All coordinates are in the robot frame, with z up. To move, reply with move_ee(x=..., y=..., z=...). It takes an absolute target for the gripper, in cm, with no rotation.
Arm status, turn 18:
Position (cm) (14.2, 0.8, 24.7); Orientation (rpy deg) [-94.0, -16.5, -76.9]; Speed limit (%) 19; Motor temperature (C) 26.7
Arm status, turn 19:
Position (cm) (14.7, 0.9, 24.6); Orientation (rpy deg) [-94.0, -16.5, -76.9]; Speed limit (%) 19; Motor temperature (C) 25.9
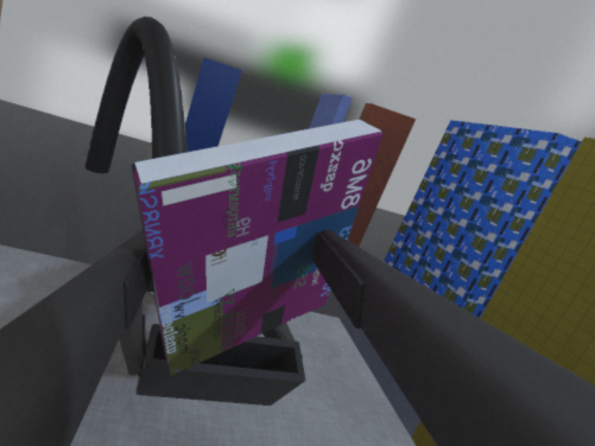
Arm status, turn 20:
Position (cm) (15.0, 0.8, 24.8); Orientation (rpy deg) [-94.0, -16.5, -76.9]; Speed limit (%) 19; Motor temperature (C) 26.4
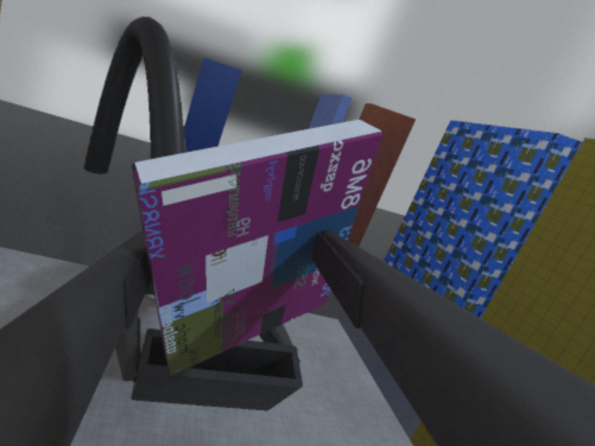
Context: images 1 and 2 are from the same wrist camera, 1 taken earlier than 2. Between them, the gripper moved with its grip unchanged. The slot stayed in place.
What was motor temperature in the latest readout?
26.4 C
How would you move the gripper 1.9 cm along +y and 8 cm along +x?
move_ee(x=23.0, y=2.7, z=24.8)
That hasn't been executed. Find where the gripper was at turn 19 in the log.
(14.7, 0.9, 24.6)
